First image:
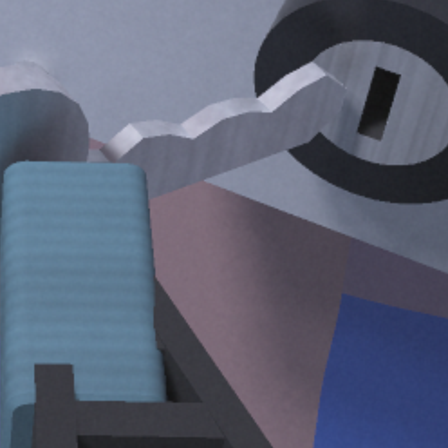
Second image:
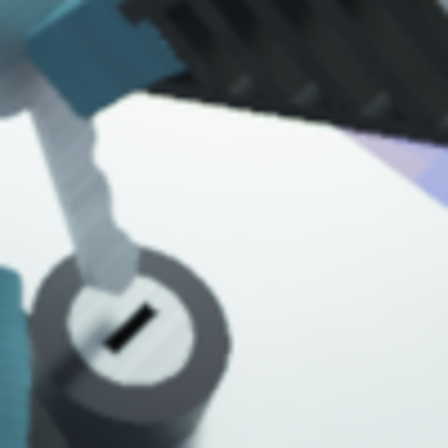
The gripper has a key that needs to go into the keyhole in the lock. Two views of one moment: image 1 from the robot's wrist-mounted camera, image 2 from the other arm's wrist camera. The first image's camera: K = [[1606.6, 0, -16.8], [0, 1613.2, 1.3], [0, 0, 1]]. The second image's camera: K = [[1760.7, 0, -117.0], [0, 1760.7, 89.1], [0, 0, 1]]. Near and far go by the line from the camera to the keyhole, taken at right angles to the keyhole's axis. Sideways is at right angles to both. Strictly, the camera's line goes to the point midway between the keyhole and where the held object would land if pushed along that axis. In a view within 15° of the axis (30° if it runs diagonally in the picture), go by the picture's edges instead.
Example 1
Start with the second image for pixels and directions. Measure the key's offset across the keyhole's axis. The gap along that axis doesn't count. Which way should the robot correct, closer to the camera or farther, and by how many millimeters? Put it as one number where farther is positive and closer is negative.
-2.8 mm
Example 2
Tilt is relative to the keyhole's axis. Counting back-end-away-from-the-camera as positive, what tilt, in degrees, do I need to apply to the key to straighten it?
-16 degrees
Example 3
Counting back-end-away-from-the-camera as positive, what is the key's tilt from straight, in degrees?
16 degrees
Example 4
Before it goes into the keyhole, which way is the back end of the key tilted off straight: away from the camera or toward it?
The back end is tilted 16° away from the camera.
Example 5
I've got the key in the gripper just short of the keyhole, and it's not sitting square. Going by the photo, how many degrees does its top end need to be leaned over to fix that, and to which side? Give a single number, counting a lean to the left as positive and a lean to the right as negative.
-32°
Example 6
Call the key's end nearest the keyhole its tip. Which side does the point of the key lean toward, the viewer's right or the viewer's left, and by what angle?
The viewer's right, 32°
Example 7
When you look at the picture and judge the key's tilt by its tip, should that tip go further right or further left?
The tip should go further left.
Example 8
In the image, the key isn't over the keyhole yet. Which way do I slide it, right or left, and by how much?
Right, 2.7 mm
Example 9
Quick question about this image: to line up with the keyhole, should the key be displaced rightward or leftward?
It should be displaced rightward.
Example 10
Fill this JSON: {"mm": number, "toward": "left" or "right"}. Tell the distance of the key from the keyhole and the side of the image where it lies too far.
{"mm": 2.7, "toward": "left"}
